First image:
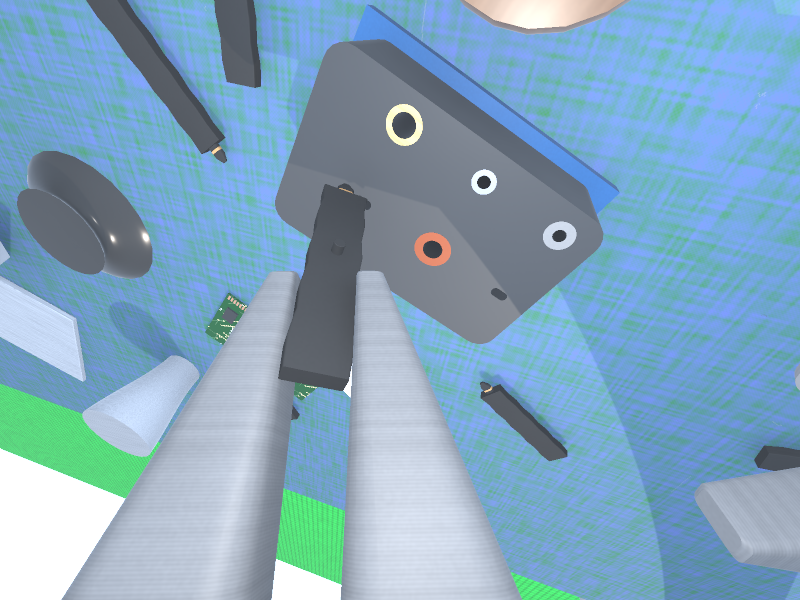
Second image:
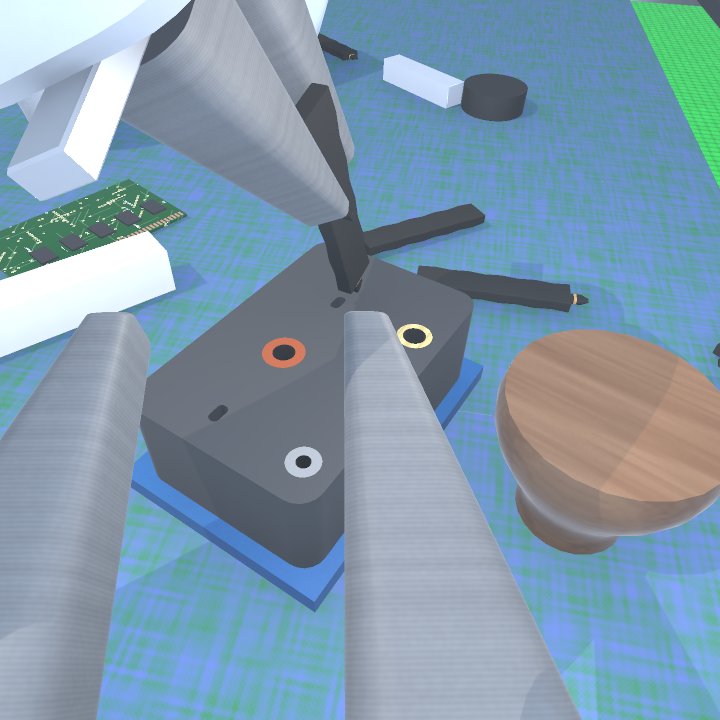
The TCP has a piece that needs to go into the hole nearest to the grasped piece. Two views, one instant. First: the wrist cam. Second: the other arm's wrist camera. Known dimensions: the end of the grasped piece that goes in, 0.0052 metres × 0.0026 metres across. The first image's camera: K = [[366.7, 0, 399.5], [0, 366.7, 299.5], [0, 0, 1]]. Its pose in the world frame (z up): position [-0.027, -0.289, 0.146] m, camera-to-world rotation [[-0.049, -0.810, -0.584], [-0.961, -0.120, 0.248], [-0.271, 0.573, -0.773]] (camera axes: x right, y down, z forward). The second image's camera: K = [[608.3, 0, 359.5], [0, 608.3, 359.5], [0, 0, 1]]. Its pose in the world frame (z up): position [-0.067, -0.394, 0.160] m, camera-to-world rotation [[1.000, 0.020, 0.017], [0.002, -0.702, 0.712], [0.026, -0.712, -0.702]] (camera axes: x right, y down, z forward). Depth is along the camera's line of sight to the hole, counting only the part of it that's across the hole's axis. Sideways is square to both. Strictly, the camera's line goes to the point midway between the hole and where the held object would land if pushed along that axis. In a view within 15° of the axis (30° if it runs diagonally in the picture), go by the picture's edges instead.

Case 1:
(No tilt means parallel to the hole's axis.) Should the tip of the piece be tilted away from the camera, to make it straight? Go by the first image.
No
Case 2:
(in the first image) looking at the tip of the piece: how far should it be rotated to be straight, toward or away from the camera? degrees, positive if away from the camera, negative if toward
-6°
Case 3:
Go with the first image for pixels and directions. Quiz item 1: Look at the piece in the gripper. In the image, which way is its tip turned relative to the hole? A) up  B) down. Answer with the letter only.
A
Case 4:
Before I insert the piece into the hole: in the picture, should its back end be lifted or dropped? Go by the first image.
Lifted
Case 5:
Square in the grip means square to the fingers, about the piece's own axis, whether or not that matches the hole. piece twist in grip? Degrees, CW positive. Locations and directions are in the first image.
+22°
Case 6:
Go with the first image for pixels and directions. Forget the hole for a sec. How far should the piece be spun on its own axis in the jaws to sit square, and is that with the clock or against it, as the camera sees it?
22 degrees against the clock
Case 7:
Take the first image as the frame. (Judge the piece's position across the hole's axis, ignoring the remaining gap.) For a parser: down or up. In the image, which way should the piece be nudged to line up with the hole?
down
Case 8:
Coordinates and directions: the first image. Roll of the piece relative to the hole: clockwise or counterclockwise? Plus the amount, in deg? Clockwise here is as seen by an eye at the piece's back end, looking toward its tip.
counterclockwise, 6°
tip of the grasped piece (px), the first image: (346, 185)
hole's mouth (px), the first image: (362, 202)
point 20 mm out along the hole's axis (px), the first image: (338, 228)
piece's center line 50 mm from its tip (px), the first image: (327, 298)
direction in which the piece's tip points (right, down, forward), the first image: [-0.02, -0.72, 0.70]
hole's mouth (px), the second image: (338, 302)
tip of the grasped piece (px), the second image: (357, 289)
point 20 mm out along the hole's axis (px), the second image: (338, 249)
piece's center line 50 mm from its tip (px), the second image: (326, 172)
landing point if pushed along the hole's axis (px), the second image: (357, 294)
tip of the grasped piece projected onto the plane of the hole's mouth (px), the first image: (348, 183)
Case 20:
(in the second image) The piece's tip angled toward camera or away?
away
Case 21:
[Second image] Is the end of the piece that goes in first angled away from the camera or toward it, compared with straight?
away
